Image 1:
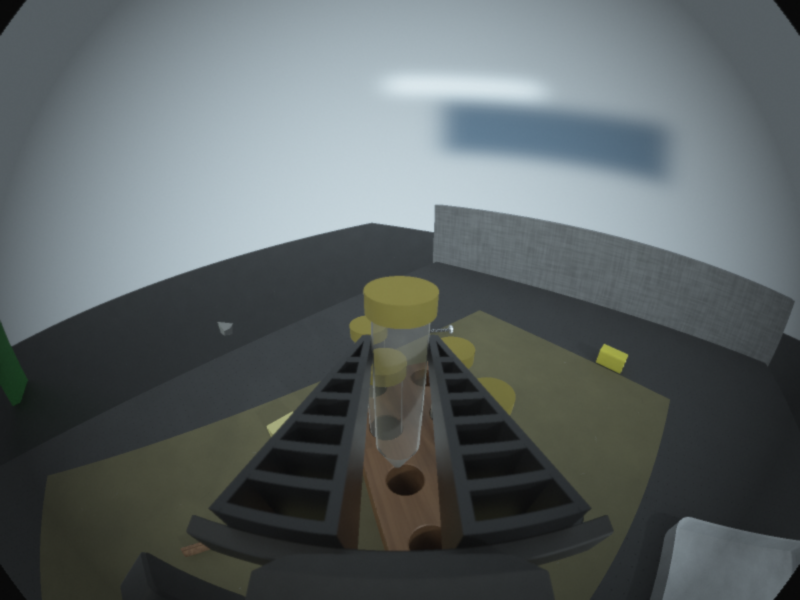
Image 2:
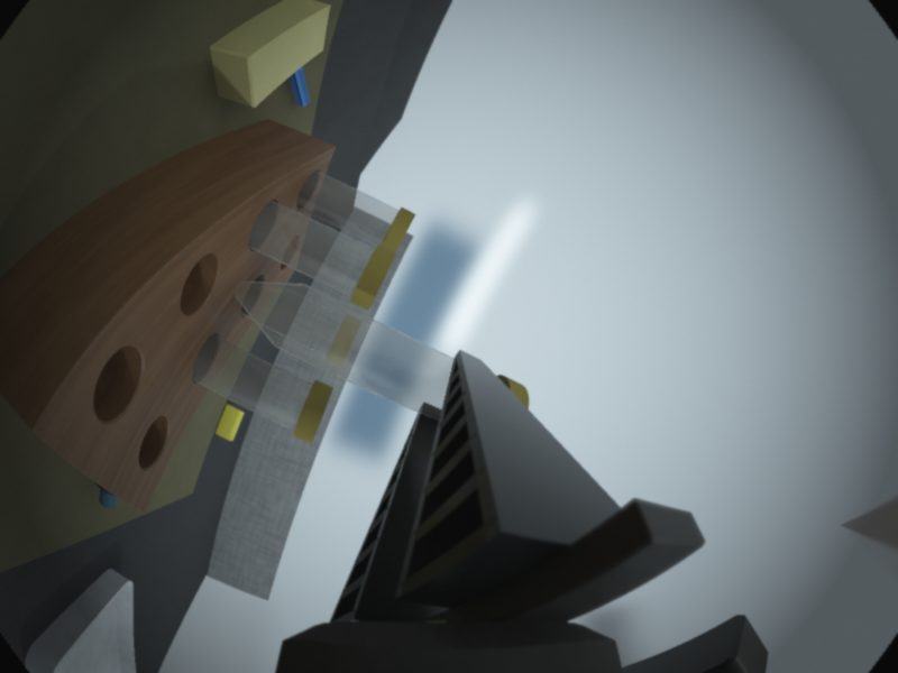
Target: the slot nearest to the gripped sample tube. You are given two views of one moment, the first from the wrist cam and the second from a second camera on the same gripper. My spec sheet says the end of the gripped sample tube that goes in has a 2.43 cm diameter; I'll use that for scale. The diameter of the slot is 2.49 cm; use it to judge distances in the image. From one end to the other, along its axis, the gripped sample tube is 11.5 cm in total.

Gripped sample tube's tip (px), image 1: (397, 463)
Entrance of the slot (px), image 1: (405, 479)
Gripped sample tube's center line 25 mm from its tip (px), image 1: (397, 439)
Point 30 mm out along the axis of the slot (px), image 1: (406, 453)
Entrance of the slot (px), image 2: (201, 285)
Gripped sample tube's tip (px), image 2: (239, 289)
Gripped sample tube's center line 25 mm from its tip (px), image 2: (297, 319)
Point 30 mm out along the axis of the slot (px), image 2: (265, 319)
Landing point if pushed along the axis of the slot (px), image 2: (206, 271)
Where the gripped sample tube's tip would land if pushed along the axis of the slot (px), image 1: (397, 476)
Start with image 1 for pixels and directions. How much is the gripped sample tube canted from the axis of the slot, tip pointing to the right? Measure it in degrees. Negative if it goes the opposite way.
-1
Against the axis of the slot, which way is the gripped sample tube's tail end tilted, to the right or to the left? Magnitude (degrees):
1° right
